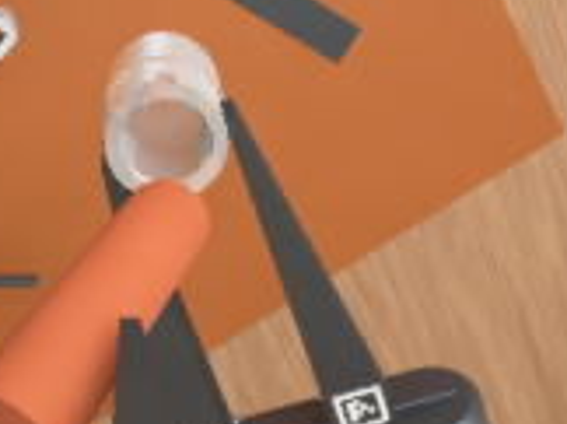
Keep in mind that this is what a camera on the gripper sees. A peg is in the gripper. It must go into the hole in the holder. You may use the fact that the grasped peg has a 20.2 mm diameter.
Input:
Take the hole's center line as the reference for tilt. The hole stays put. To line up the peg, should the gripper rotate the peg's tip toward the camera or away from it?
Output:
Rotate the tip 4° away from the camera.

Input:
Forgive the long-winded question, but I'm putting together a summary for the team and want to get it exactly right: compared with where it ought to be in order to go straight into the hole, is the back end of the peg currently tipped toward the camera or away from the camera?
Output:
Away

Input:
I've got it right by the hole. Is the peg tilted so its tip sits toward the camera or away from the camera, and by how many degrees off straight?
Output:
Tip toward the camera, 4°

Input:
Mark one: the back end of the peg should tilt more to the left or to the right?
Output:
right

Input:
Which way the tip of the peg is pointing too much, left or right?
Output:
It points too much to the right.

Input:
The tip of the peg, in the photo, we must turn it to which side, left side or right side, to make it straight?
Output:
left

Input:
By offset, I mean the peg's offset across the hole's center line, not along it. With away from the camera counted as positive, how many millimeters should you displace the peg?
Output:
-7.3 mm

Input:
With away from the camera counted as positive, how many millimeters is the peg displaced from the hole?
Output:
7.3 mm

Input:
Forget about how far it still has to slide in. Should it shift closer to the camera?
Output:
Yes
